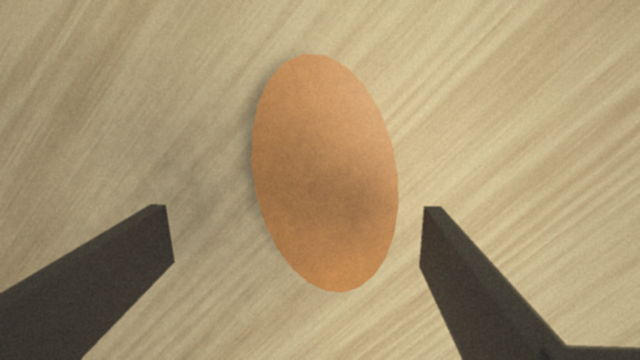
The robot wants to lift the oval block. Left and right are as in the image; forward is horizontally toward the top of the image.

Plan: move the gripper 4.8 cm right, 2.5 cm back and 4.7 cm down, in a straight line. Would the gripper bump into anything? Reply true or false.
true

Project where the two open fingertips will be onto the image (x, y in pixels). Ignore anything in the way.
(312, 238) and (488, 240)

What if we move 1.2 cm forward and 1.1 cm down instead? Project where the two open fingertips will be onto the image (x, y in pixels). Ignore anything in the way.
(182, 193) and (415, 194)

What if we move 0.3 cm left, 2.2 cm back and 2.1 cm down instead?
(195, 256) and (396, 259)
